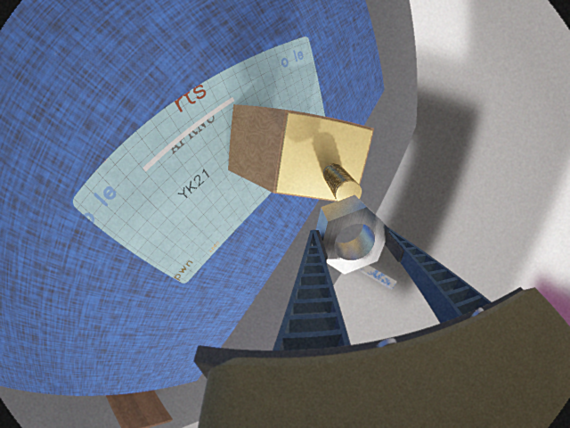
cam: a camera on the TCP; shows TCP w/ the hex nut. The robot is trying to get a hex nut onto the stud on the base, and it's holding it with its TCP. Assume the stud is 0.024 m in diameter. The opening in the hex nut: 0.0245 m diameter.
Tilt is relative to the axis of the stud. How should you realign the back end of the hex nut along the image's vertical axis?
Tilt it down
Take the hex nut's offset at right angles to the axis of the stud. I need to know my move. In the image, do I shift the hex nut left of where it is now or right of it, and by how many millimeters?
Right of it, 14 mm
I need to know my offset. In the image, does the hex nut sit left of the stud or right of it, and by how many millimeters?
Left of it, 14 mm
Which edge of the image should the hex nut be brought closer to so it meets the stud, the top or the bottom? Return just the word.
top
